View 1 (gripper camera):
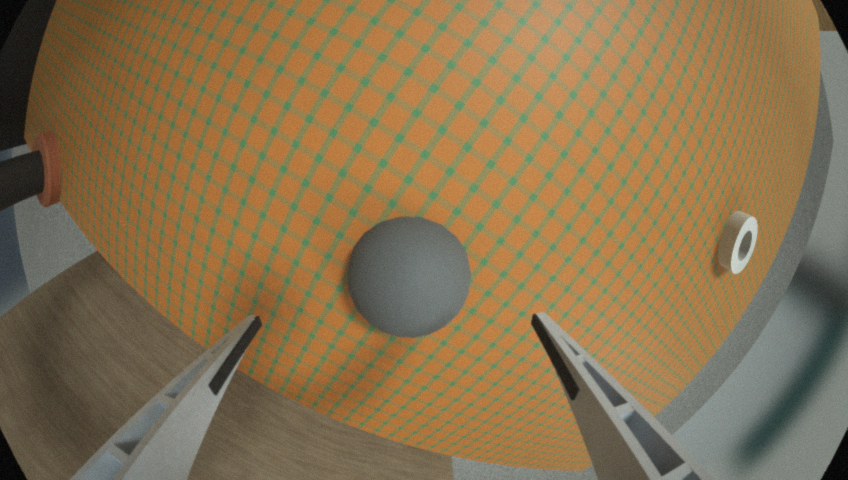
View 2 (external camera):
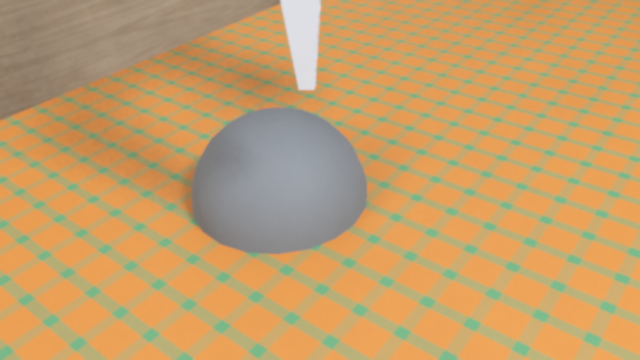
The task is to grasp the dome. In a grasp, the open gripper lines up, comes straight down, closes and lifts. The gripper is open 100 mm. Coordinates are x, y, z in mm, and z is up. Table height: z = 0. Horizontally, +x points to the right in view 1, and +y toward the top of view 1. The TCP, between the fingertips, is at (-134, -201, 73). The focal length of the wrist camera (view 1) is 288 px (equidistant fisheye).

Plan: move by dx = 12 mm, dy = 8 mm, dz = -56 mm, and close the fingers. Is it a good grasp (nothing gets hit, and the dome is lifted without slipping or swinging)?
No.

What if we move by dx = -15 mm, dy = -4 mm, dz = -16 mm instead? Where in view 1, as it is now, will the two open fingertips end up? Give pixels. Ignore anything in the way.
(251, 303) and (481, 304)

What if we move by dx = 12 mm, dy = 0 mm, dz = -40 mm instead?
(317, 273) and (525, 269)

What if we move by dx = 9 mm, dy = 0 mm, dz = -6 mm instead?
(287, 312) and (547, 307)

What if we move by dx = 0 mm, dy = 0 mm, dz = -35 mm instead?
(293, 277) and (505, 273)

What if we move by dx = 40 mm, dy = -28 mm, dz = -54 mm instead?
(381, 307) and (553, 298)

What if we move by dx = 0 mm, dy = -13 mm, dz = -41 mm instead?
(301, 294) and (499, 291)
